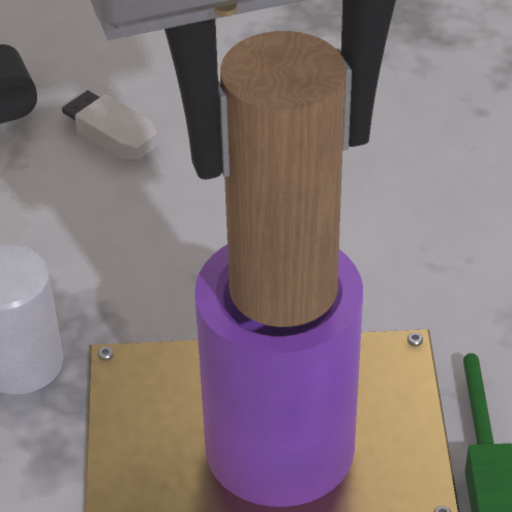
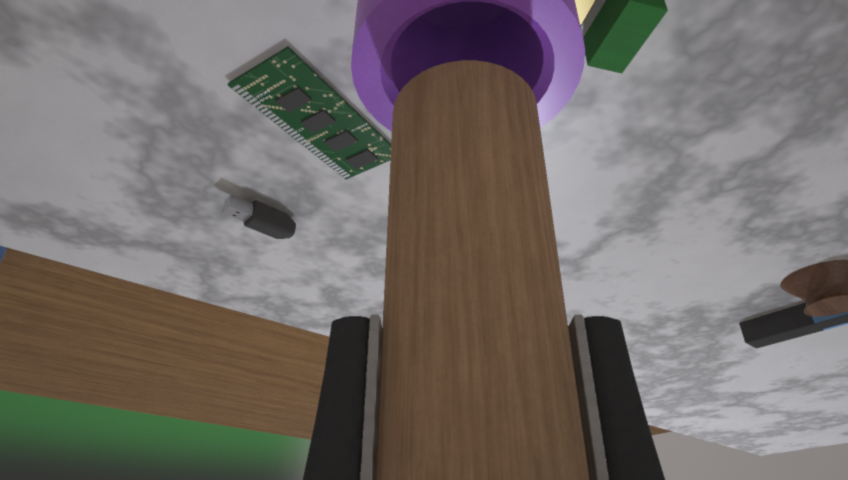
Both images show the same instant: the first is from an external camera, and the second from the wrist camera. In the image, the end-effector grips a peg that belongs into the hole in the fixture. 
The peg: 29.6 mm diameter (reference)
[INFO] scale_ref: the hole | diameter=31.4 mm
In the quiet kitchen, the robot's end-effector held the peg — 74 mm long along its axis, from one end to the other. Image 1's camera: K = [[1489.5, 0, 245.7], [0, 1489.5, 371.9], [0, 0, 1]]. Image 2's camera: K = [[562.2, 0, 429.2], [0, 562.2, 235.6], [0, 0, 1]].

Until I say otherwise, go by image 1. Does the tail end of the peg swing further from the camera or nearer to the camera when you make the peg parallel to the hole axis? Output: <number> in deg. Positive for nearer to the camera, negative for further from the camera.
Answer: 0

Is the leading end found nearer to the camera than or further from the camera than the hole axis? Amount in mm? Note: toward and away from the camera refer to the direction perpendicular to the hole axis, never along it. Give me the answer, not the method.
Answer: nearer, 5 mm

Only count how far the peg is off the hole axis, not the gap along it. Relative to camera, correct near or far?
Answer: Far

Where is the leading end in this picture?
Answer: [283, 286]

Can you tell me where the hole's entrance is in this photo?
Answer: [278, 289]

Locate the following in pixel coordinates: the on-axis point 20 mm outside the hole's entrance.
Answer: [278, 238]

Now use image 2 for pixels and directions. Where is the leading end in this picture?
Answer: [464, 117]

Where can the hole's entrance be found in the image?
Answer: [466, 75]

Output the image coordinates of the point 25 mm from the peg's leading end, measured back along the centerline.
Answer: [469, 218]

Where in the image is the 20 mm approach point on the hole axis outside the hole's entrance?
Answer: [470, 150]

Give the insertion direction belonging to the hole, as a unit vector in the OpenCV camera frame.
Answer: [0.00, -0.85, 0.53]

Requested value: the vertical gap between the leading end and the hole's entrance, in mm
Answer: 7 mm

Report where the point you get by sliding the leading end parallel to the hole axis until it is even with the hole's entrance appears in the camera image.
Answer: [463, 94]

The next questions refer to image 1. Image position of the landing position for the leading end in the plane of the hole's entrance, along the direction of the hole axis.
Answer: [283, 303]
